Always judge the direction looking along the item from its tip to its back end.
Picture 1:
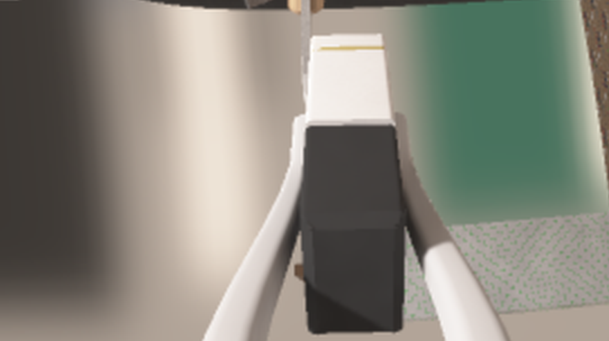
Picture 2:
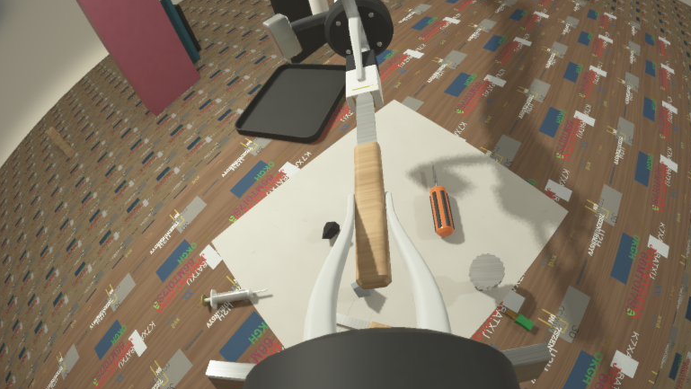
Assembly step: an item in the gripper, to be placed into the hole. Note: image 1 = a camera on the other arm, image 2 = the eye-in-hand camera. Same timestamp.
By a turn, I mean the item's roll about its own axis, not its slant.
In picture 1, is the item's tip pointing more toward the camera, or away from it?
Toward
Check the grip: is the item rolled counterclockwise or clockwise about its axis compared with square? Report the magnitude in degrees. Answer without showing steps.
Clockwise, 12.0°
